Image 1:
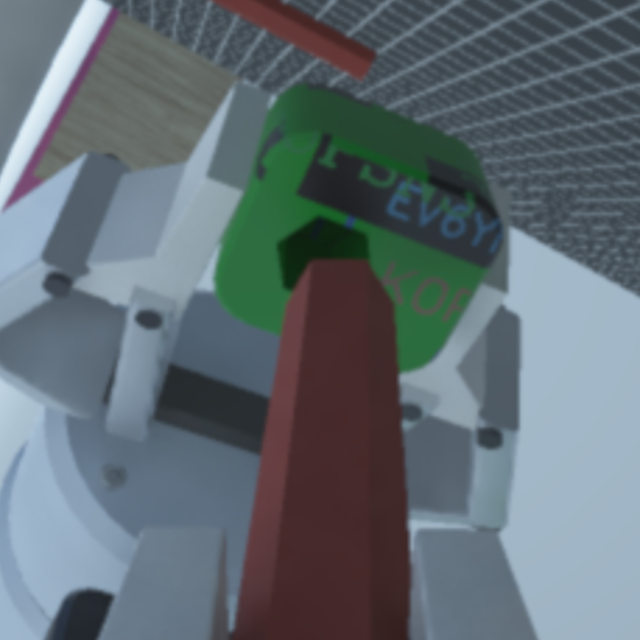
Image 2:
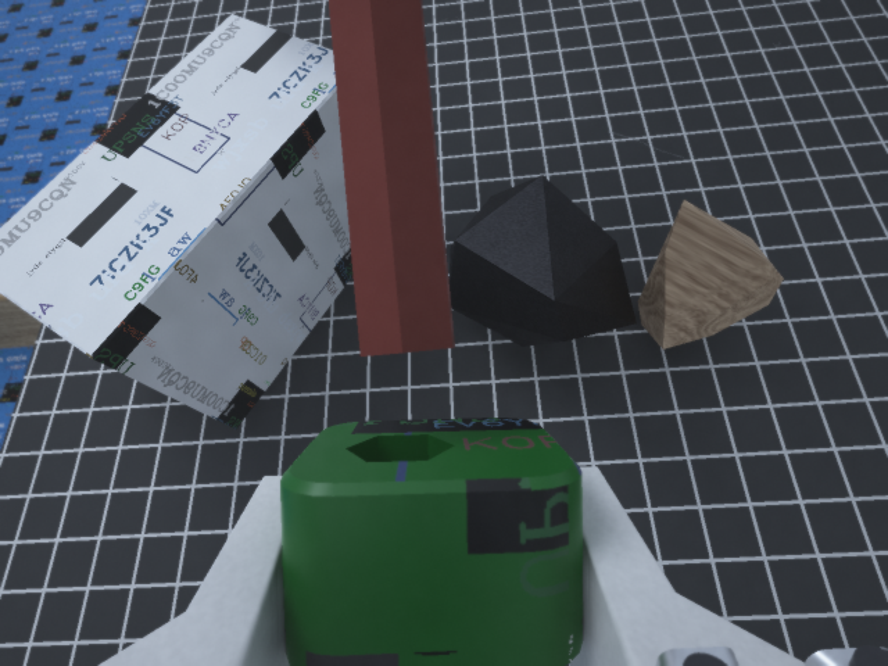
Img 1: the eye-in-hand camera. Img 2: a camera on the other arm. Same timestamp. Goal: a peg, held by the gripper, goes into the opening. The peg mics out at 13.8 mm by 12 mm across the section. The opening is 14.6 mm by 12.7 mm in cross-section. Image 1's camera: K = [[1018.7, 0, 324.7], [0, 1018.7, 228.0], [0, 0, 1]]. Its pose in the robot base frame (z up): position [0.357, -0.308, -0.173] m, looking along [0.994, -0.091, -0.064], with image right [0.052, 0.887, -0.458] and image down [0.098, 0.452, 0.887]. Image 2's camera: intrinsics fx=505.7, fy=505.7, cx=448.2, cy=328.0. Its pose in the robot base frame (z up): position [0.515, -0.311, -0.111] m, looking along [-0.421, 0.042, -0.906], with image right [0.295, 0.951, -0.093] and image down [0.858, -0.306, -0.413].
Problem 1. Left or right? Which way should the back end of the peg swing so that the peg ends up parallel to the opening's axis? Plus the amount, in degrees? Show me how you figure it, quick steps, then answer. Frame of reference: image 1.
Tip at (340, 303)
50 mm back along its center line: (327, 565)
If it were straight, that would be at (350, 611)
The difference has a component of 22.3 px left
At about 12.1 px/mm, that's 22.3 / 12.1 = 1.8 mm
Its back end leans asin(1.8 / 50) = 2° that way, so its tip points right
So: right, 2°
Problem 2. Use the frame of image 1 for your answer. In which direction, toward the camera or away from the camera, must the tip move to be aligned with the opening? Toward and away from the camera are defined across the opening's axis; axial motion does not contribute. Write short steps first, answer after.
Image 1: tip at (340, 303), opening at (324, 261)
Image 2: tip at (410, 351), opening at (400, 447)
Let g be the gap along the axis, d the offset away from image 1's camera, and s the offset to the right in image 1
s ≈ 1.9 mm
In image 1 it looks 5.4 mm out along the axis: 0.48 g + 0.88 d - 0.01 s = 5.4
In image 2 it looks 12.5 mm out along the axis: 0.96 g - 0.25 d + 0.1 s = 12.5
Solving: g = 12.6 mm, d = -0.7 mm
So: away
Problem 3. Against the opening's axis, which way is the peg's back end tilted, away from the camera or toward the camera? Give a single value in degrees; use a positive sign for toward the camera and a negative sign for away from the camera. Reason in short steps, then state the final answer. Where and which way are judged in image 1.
If it were straight, the peg would be seen about 31° from end-on
It's seen about 25° from end-on
Its back end leans 31 - 25 = 6° toward the camera, so its tip points away from the camera
So: +6
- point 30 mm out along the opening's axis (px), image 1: (325, 389)
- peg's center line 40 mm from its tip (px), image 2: (383, 61)
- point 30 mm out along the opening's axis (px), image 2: (395, 220)
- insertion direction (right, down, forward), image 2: [0.02, 1.00, 0.04]
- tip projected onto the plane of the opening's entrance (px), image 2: (411, 443)
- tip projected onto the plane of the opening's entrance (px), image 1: (338, 256)
